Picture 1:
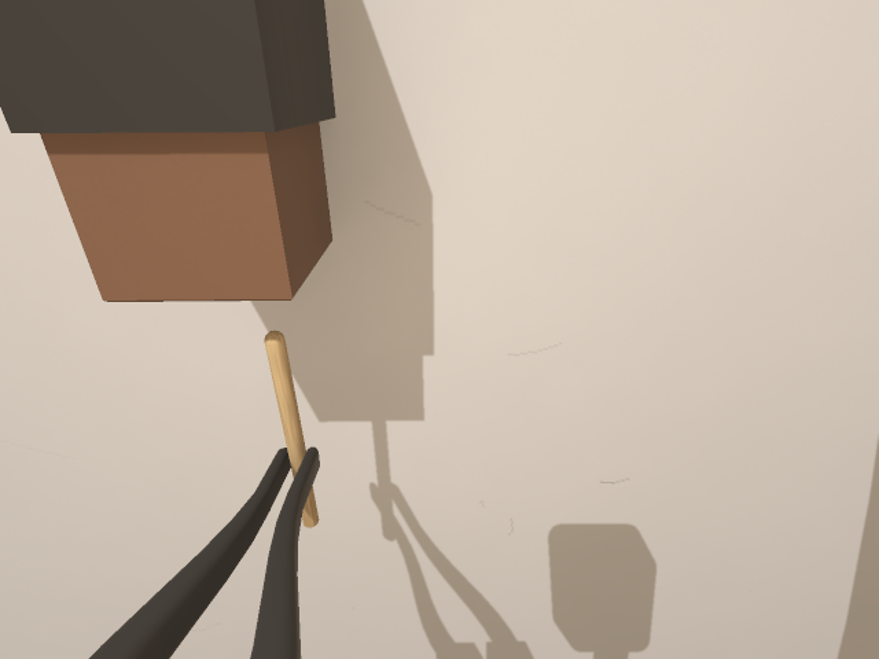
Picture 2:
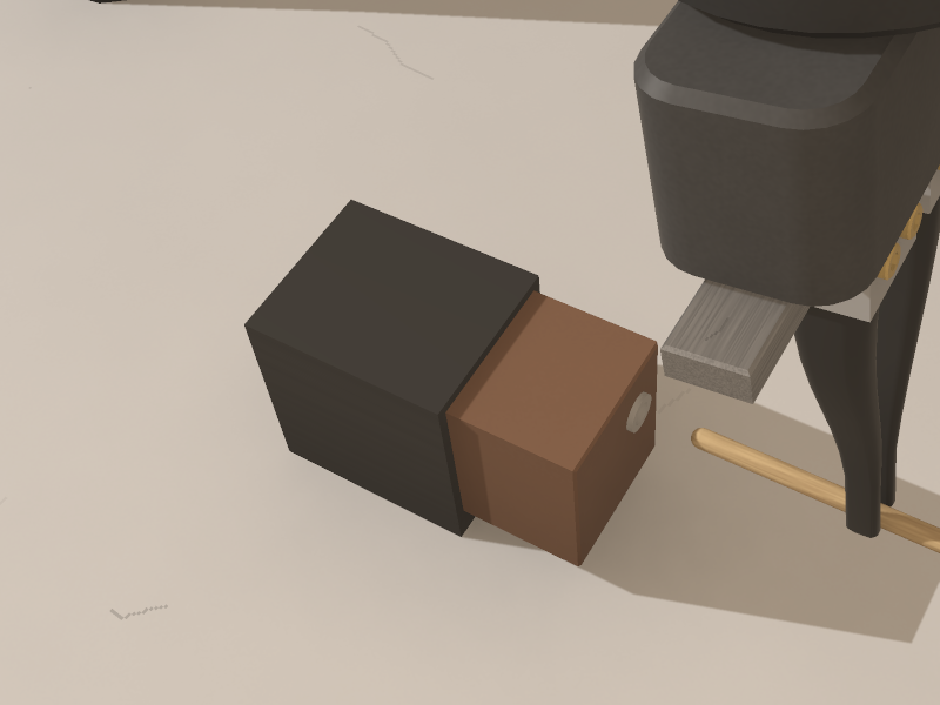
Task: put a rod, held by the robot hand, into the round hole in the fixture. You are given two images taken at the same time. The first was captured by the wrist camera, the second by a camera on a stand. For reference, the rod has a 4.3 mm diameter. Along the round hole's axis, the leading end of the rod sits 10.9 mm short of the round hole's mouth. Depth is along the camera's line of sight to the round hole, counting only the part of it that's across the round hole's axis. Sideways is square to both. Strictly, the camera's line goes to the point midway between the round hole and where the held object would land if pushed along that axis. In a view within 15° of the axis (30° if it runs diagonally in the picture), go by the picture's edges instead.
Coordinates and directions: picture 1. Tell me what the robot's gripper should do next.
It's lined up and straight, so guide it straight in.
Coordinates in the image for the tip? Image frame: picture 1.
(273, 331)
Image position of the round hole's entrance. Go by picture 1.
(262, 284)
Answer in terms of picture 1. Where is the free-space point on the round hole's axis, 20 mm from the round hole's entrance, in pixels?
(278, 367)
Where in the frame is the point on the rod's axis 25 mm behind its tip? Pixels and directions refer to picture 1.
(291, 423)
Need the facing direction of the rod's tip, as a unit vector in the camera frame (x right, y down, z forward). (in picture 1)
[-0.01, -0.89, -0.46]
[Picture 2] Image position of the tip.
(692, 434)
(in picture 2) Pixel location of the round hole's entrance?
(641, 413)
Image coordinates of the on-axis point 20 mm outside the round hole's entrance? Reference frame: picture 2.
(734, 453)
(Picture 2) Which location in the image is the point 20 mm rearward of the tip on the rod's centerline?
(787, 475)
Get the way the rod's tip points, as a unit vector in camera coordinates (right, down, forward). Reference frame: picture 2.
[-0.85, -0.37, 0.37]
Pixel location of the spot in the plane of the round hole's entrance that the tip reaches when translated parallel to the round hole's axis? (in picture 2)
(642, 412)
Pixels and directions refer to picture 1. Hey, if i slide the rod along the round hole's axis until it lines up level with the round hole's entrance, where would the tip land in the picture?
(263, 284)
